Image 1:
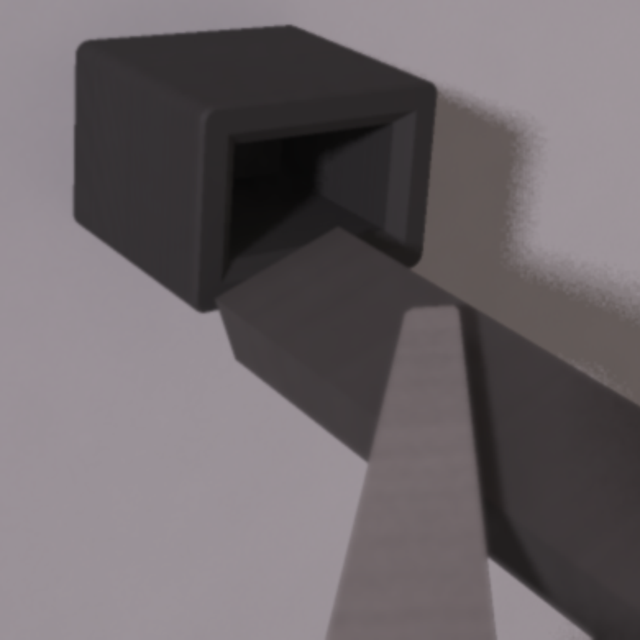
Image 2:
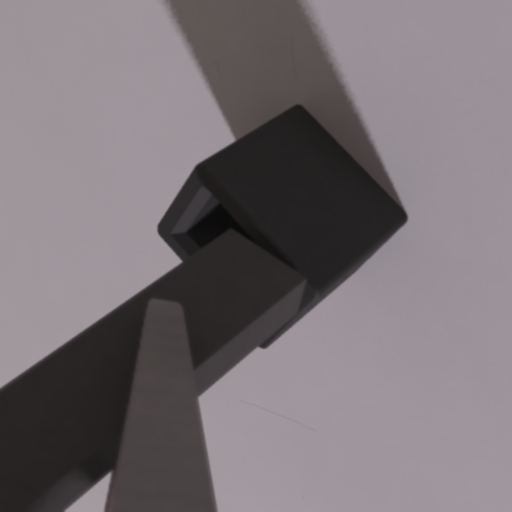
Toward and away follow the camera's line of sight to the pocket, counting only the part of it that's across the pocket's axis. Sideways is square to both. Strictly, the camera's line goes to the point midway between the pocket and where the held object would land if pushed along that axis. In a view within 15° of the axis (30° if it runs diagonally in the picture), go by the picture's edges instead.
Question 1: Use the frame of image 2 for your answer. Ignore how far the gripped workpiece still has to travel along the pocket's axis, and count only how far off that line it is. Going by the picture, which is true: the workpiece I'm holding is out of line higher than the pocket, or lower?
lower
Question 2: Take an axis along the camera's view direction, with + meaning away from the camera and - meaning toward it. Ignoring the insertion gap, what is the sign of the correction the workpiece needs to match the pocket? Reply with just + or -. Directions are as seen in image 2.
+
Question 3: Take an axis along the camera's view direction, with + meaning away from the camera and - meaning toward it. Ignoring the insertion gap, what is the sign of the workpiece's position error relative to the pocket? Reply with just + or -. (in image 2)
-
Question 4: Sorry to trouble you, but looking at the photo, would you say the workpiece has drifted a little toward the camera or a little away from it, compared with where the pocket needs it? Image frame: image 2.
toward
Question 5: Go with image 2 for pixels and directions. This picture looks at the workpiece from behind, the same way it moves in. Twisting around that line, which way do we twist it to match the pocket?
Clockwise.
